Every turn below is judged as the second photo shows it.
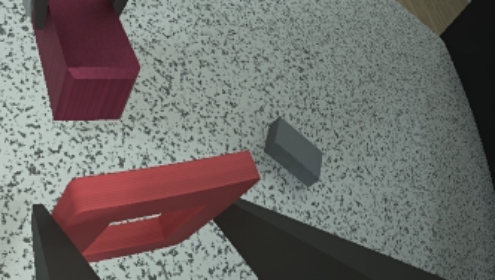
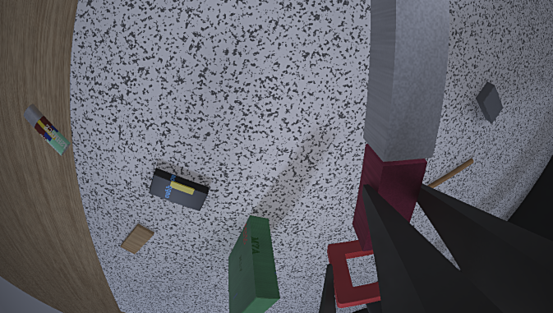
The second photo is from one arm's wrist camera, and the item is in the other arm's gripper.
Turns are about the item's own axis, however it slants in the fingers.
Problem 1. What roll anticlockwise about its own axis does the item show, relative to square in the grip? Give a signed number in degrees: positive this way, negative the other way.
-2
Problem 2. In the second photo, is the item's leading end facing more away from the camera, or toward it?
toward
